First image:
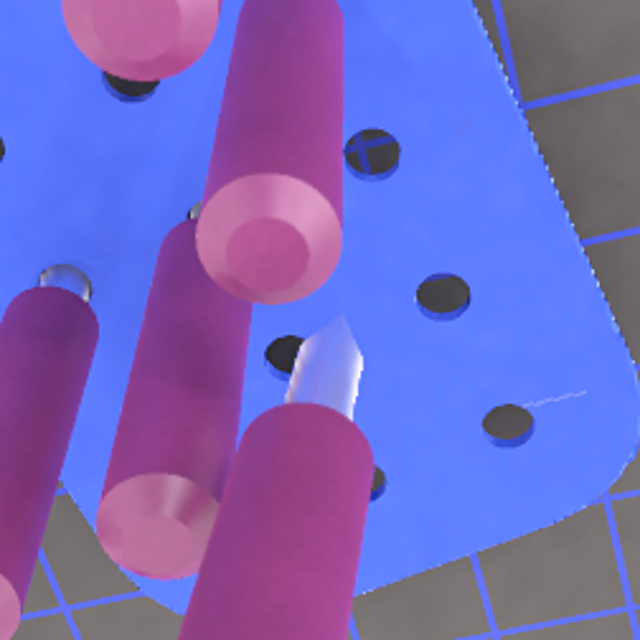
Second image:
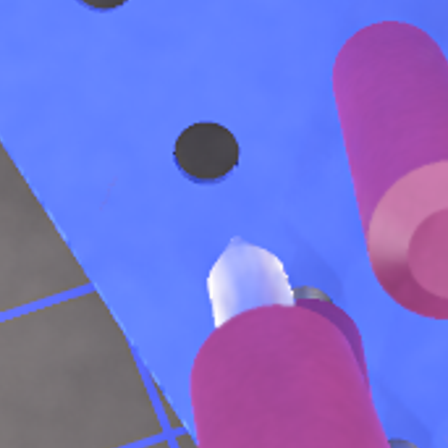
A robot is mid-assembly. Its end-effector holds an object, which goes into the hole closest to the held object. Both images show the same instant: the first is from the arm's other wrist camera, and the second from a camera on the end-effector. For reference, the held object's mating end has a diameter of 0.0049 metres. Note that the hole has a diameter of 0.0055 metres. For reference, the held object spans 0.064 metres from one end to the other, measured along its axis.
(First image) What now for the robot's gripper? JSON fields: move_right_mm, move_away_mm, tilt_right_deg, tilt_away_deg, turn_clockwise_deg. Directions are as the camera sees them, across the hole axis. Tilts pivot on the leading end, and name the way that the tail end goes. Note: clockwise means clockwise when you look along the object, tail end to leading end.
{"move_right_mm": 2.9, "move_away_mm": -1.5, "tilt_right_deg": 6, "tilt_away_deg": 3, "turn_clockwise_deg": 0}
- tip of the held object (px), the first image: (340, 318)
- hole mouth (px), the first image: (372, 155)
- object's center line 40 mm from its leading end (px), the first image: (264, 632)
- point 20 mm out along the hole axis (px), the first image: (374, 251)
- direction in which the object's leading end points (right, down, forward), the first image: [0.12, -0.44, 0.89]
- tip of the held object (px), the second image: (236, 242)
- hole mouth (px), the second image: (206, 153)
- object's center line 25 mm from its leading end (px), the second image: (281, 408)
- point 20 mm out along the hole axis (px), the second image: (199, 226)
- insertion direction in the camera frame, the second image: [-0.09, -0.30, 0.95]
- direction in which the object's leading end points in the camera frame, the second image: [-0.19, -0.34, 0.92]
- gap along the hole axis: 28.8 mm
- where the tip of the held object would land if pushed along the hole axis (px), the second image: (239, 134)
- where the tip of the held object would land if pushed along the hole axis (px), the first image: (342, 170)
